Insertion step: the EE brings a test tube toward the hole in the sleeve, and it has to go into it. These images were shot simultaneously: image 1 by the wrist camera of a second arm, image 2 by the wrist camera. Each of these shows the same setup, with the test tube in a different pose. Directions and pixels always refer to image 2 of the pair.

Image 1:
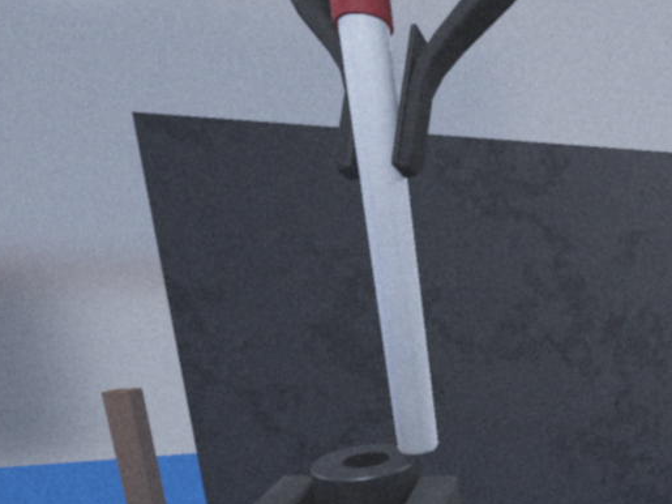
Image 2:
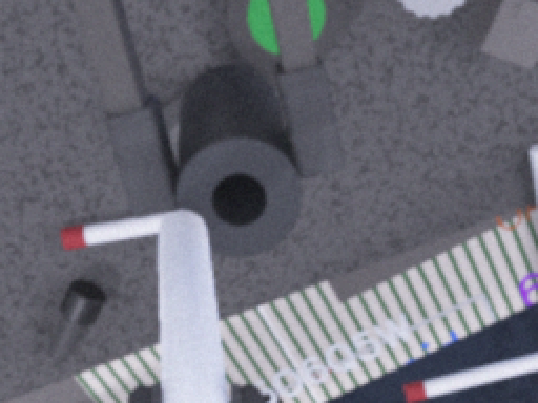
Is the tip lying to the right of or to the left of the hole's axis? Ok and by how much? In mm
11.5 mm left
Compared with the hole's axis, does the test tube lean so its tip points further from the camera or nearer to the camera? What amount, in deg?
0 degrees
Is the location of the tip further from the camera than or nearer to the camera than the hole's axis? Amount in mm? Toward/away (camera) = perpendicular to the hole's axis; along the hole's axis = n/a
5.3 mm further
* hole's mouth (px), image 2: (239, 200)

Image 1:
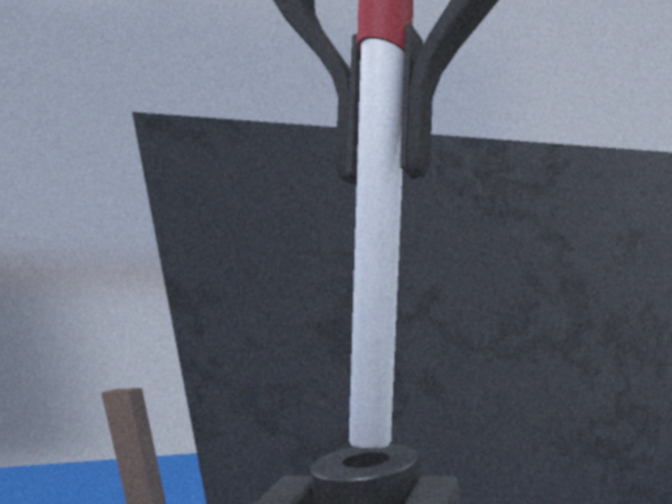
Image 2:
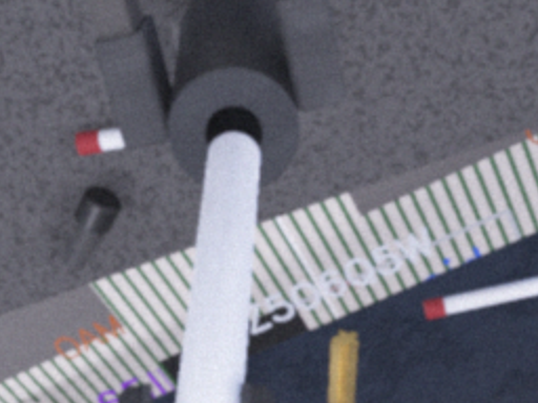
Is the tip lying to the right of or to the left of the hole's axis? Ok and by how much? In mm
0.1 mm right
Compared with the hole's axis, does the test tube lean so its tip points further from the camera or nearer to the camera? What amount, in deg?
9 degrees nearer
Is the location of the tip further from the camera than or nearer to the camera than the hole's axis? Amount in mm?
2.3 mm further
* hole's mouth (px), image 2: (233, 133)

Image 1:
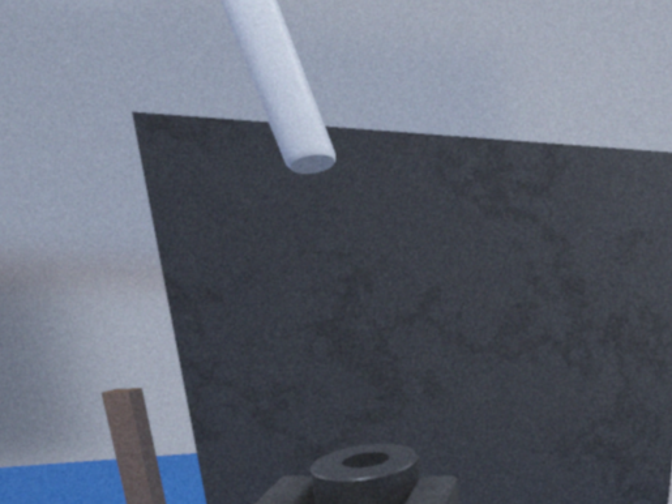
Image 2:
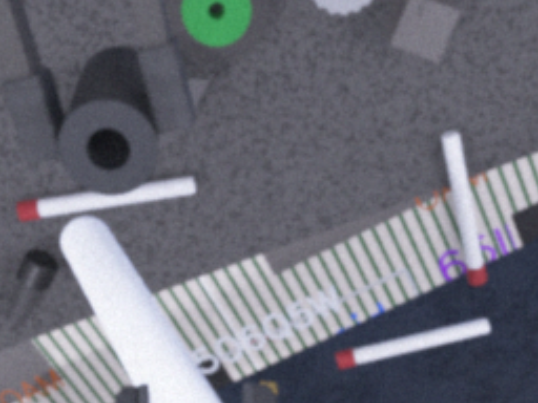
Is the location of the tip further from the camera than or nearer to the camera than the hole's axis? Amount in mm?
4.1 mm nearer
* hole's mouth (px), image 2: (108, 149)

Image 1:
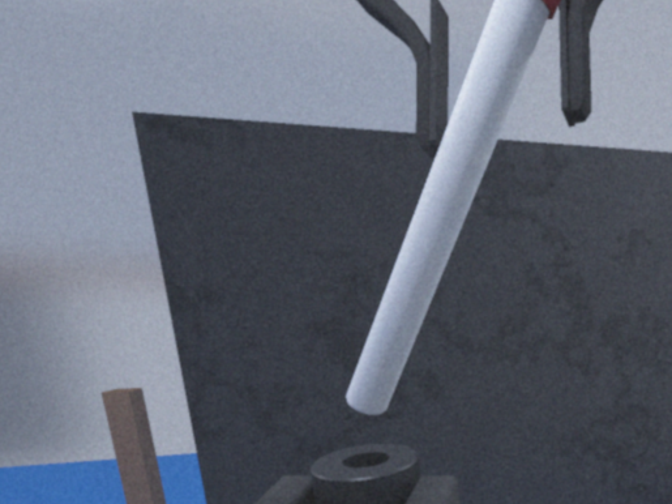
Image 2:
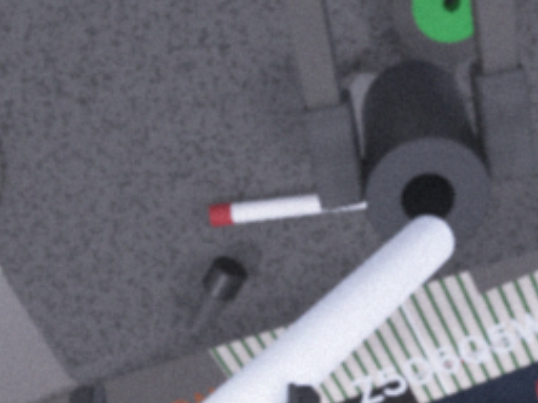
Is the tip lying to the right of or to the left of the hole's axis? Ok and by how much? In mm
0.6 mm left
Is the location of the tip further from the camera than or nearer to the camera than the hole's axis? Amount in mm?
2.3 mm further
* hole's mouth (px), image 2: (427, 198)

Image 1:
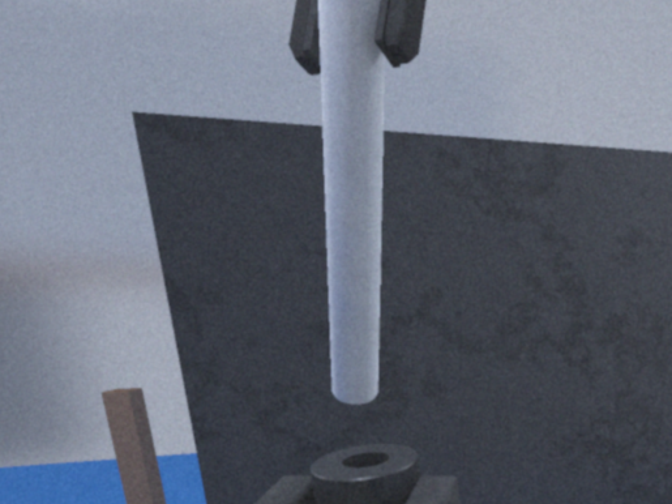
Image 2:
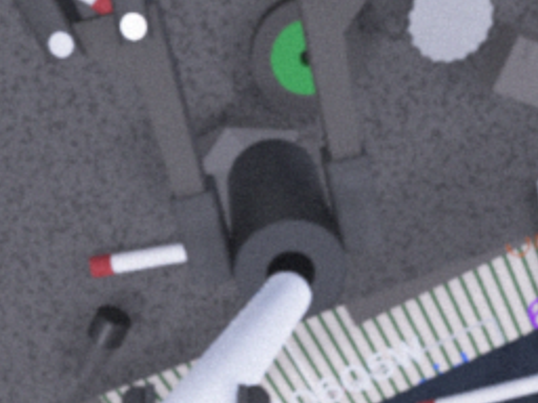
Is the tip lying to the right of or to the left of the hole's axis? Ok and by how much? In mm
1.5 mm left
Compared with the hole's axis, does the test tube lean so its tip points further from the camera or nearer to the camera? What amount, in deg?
15 degrees further
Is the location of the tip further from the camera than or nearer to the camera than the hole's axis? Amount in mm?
4.1 mm nearer
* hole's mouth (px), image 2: (291, 273)

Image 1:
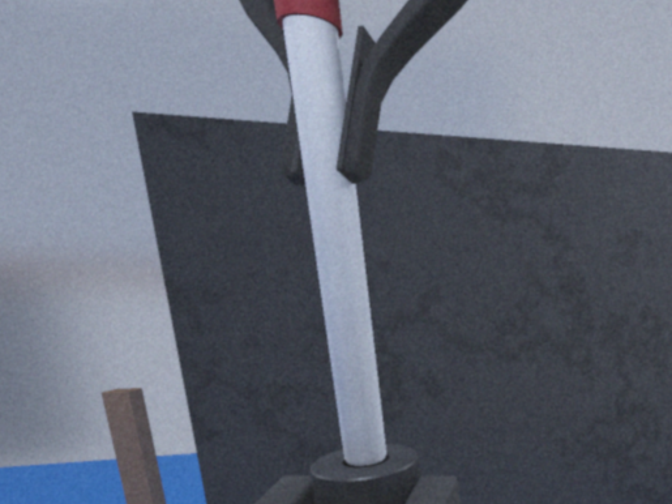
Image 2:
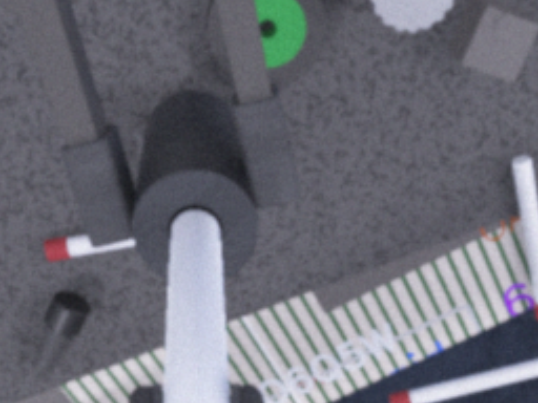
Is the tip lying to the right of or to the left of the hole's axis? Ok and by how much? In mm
0.0 mm
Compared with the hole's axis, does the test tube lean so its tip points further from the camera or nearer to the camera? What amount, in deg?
0 degrees
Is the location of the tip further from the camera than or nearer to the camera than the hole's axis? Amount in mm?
0.0 mm
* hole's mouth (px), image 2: (195, 230)
